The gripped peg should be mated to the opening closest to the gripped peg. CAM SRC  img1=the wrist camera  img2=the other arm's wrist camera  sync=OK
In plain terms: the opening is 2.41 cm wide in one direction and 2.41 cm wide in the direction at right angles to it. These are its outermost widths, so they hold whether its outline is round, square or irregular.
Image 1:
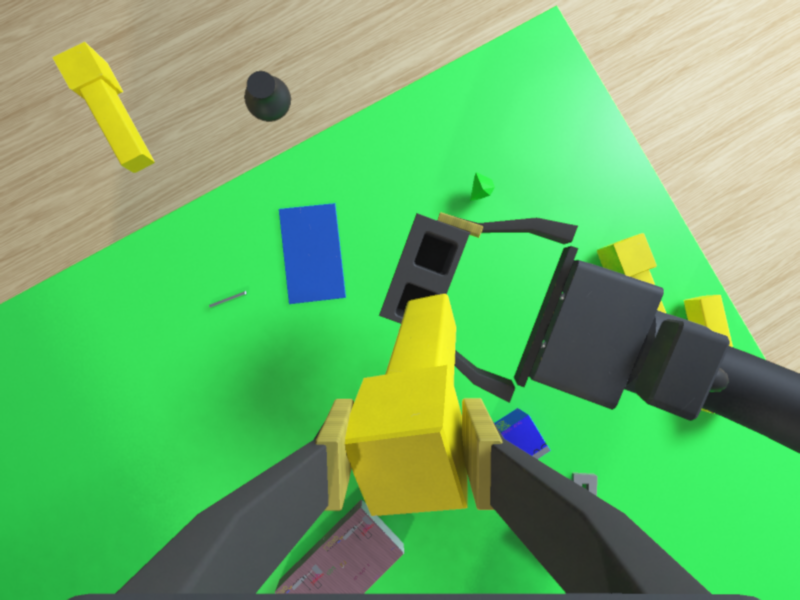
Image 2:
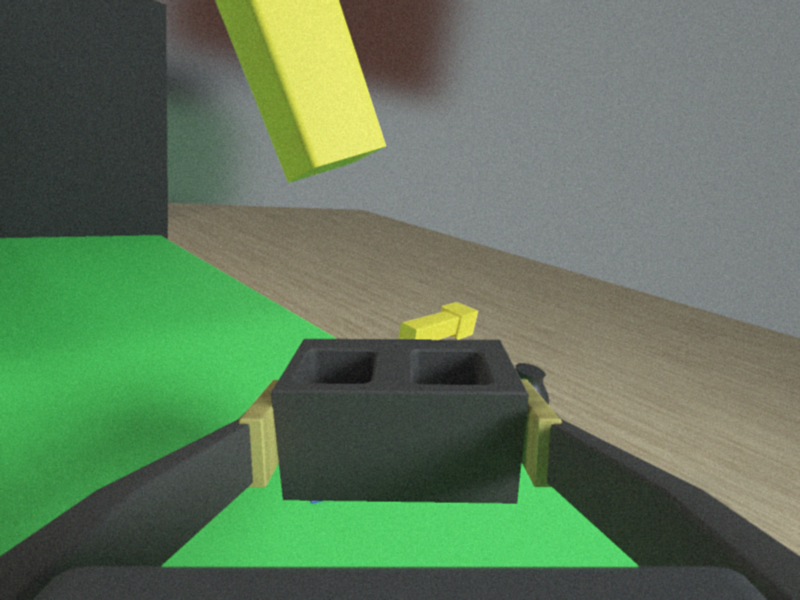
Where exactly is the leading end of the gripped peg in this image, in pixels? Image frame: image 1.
(431, 316)

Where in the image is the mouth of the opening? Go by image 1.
(416, 304)

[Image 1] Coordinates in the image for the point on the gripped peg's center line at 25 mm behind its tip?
(427, 338)

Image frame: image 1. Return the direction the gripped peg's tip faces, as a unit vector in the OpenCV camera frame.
[0.14, -0.39, 0.91]

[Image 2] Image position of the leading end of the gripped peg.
(335, 165)

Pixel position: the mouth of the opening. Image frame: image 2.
(337, 364)

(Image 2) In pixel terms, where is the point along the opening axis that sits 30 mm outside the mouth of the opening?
(332, 277)

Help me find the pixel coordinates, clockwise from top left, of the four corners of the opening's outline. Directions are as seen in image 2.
(309, 348), (376, 349), (370, 382), (291, 382)

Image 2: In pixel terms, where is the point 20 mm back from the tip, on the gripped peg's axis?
(307, 88)

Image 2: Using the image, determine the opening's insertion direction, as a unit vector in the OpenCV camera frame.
[0.00, 0.95, 0.31]

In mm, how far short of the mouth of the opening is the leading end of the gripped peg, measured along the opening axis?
63.0 mm

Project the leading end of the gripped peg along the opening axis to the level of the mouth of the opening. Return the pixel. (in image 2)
(345, 372)

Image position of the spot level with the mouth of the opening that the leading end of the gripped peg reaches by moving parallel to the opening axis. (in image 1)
(425, 302)

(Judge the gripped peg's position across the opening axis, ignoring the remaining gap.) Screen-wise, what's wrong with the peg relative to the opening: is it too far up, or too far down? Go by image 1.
It's too far up on the screen.

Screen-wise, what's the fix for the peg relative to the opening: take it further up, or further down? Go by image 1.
Take it further down on the screen.

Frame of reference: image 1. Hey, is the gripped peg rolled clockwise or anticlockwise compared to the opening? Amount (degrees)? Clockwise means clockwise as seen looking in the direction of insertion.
35° anticlockwise

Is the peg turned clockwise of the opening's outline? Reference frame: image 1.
No.

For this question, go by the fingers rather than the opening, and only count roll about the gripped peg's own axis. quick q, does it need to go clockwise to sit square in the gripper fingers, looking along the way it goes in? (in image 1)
yes

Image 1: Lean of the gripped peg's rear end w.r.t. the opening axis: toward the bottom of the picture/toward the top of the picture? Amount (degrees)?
17° down

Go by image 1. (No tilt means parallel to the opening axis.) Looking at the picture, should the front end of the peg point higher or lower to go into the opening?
lower

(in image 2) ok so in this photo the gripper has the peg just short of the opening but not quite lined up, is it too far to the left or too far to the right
too far to the right

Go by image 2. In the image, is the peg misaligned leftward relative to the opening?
No
